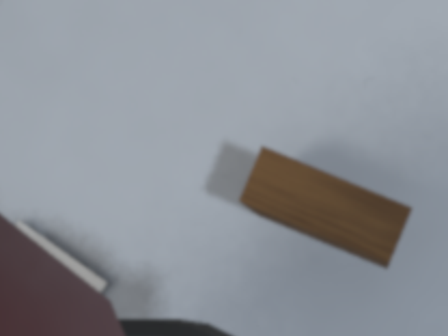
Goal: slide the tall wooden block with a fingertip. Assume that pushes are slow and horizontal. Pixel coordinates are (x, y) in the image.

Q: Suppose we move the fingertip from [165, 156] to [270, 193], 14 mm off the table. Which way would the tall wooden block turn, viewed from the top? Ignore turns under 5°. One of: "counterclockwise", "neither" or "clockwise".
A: neither
